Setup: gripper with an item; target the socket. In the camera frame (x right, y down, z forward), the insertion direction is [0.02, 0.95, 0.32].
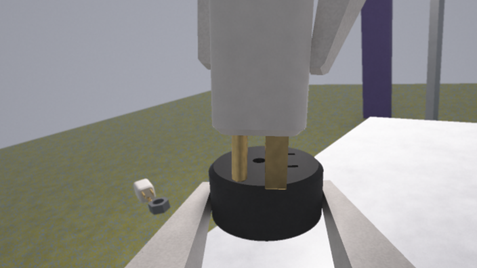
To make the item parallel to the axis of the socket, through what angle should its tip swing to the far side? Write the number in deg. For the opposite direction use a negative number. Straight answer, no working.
2
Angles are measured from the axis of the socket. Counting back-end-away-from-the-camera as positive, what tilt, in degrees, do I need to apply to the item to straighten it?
-2 degrees
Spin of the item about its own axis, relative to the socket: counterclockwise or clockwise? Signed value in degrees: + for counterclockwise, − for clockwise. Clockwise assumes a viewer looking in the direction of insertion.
0
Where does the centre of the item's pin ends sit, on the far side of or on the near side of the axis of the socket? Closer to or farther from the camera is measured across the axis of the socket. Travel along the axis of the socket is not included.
near side
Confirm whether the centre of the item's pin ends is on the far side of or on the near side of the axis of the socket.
near side
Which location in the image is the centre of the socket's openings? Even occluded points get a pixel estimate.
[274, 160]
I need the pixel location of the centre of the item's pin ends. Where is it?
[258, 179]
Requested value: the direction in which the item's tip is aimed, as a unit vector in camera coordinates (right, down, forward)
[-0.02, 0.96, 0.28]
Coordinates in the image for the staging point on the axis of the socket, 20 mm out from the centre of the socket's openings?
[274, 109]
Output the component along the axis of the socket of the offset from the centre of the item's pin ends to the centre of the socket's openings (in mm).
3.2
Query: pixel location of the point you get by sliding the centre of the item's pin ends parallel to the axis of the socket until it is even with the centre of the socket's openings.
[258, 189]
